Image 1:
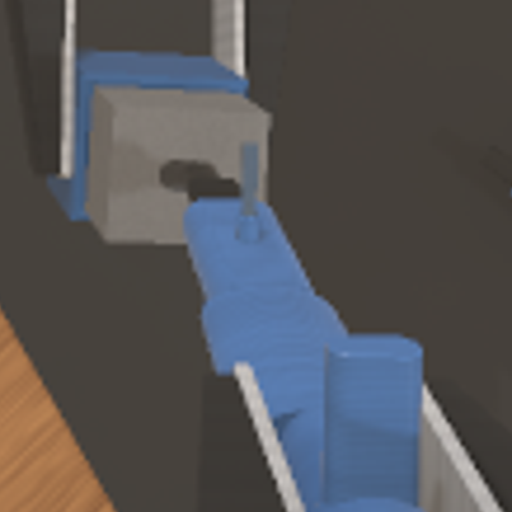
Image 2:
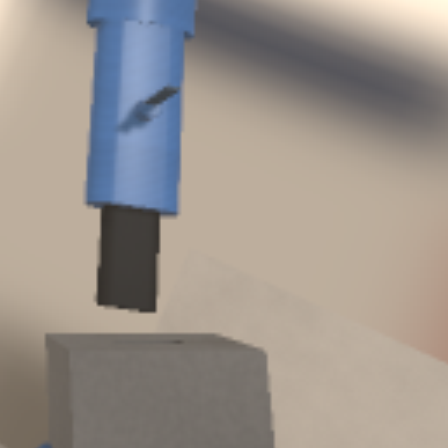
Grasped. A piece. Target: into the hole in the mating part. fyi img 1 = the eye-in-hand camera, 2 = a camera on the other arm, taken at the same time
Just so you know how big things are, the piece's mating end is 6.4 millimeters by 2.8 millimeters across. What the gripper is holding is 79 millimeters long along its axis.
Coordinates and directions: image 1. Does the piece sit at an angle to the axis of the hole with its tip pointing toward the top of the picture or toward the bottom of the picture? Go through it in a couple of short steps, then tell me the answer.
Tip at (213, 188)
50 mm back along its center line: (317, 431)
If it were straight, that would be at (406, 369)
The difference has a component of 60.2 px toward the bottom of the picture
At about 13.12 px/mm, that's 60.2 / 13.12 = 4.6 mm
Its rear end leans asin(4.6 / 50) = 5° that way, so its tip points toward the top of the picture
Final answer: up
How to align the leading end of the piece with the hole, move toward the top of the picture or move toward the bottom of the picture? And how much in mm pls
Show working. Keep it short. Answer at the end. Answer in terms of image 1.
Tip at (213, 188), hole at (188, 176)
Gap along the axis ≈ 3.2 mm
Pushed straight in, it lands at (204, 180)
Its miss has a component of 4.5 px toward the bottom of the picture
Scale that way ≈ 8.63 px/mm
Offset = 4.5 / 8.63 = 0.5 mm
Final answer: up, 0.5 mm
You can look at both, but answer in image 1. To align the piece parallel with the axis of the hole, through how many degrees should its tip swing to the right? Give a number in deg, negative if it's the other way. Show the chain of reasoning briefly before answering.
Tip at (213, 188)
50 mm back along its center line: (317, 431)
If it were straight, that would be at (406, 369)
The difference has a component of 86.9 px to the left
At about 12.03 px/mm, that's 86.9 / 12.03 = 7.2 mm
Its rear end leans asin(7.2 / 50) = 8° that way, so its tip points to the right
Final answer: -8
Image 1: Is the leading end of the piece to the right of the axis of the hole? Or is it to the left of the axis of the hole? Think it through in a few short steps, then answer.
Tip at (213, 188), hole at (188, 176)
Gap along the axis ≈ 3.2 mm
Pushed straight in, it lands at (204, 180)
Its miss has a component of 16.1 px to the right
Scale that way ≈ 8.15 px/mm
Offset = 16.1 / 8.15 = 2.0 mm
Final answer: right
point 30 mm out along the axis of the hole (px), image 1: (278, 263)
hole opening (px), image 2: (147, 341)
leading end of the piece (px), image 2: (125, 308)
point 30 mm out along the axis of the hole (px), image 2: (130, 58)
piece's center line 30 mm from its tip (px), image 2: (139, 40)
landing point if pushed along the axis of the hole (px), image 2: (127, 341)
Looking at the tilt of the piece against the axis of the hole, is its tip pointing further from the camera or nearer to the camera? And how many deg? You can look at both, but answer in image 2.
nearer, 8°
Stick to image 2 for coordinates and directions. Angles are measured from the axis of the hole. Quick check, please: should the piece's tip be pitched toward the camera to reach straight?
No
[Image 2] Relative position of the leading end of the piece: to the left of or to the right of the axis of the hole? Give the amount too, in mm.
left, 2.0 mm
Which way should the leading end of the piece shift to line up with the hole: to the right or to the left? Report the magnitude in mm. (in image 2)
right, 2.0 mm
